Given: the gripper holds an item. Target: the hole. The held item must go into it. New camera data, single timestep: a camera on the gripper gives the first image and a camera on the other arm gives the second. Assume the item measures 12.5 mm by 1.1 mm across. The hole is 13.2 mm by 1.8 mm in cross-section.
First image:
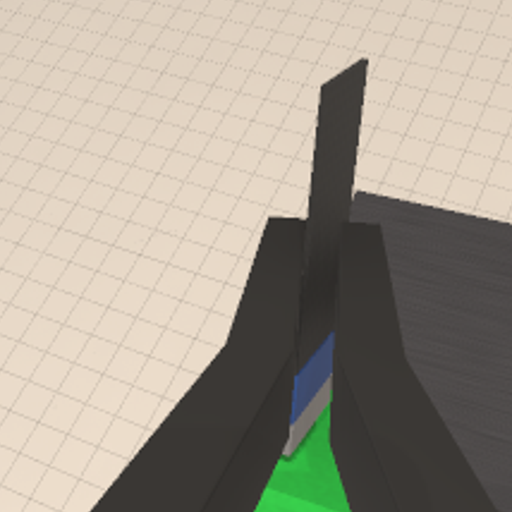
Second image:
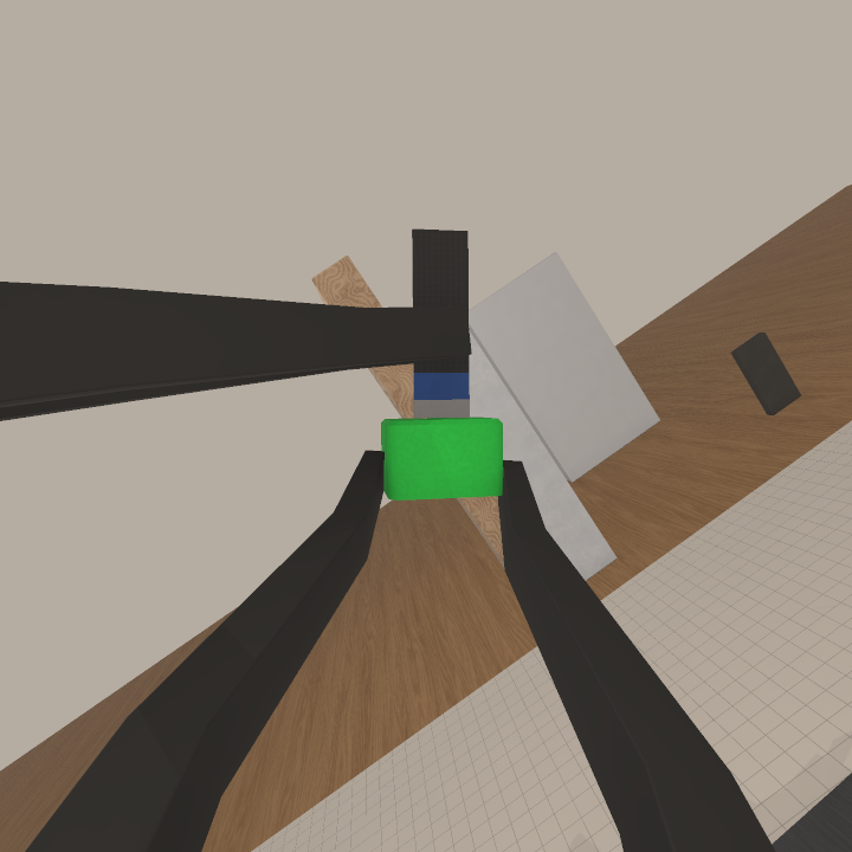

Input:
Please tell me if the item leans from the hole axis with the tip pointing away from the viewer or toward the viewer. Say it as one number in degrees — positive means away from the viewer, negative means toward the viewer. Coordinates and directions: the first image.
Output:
0

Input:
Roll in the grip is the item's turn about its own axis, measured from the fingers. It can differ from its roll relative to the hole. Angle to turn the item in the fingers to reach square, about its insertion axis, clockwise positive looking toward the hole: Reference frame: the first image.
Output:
-19°

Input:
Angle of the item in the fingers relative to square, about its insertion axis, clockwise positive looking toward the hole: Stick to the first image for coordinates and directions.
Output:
+19°

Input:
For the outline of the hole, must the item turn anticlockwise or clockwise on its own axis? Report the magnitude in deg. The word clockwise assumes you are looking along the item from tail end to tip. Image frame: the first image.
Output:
0°
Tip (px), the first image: (305, 426)
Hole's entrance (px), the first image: (305, 428)
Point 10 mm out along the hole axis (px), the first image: (313, 350)
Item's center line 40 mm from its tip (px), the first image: (344, 84)
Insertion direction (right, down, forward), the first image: [-0.07, 0.92, 0.38]
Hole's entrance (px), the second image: (441, 418)
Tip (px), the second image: (441, 417)
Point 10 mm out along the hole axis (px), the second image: (440, 373)
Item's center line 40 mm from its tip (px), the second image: (440, 236)
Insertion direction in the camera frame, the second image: [0.02, 1.00, 0.04]
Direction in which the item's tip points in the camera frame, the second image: [0.01, 1.00, 0.03]
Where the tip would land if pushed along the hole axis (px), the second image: (441, 418)
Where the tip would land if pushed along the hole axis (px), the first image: (305, 427)
